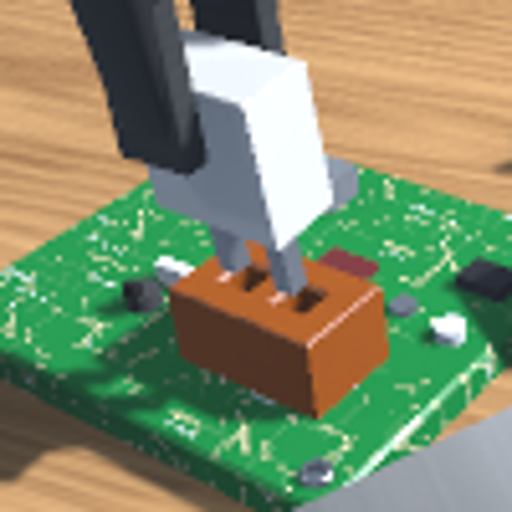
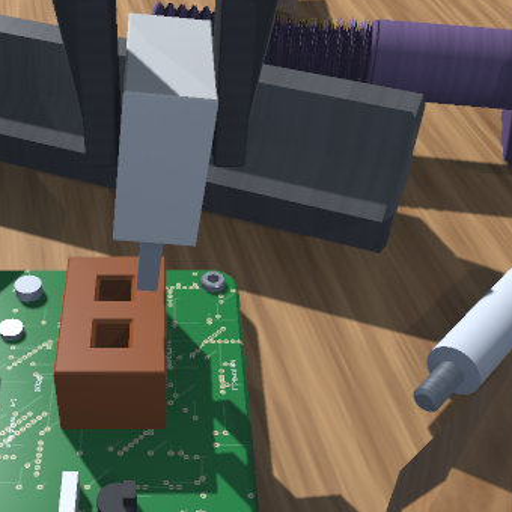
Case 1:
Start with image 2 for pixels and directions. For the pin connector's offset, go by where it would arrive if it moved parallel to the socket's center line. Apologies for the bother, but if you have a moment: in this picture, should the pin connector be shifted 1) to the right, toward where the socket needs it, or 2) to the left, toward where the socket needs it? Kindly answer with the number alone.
2
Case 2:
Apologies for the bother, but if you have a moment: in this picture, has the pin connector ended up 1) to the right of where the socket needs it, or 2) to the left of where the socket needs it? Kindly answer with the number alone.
1
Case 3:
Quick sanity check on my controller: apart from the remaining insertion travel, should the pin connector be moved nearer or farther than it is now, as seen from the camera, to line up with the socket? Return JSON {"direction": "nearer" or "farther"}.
{"direction": "nearer"}
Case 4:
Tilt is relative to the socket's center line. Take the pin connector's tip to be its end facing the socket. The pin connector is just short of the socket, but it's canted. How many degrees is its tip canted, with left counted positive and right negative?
+6°
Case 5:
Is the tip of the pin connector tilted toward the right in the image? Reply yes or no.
no
